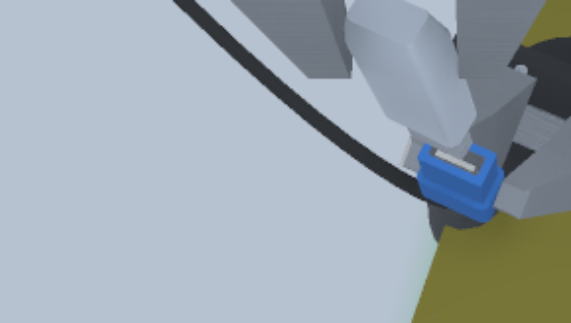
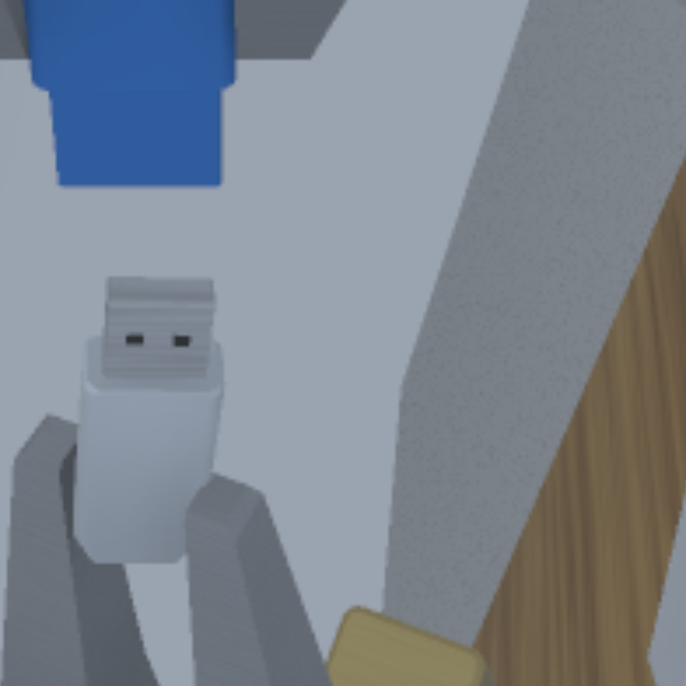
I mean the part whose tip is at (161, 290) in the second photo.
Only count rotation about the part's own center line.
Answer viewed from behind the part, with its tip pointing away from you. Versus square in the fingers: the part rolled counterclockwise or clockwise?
clockwise

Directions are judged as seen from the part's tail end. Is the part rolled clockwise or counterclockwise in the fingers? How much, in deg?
clockwise, 30 degrees
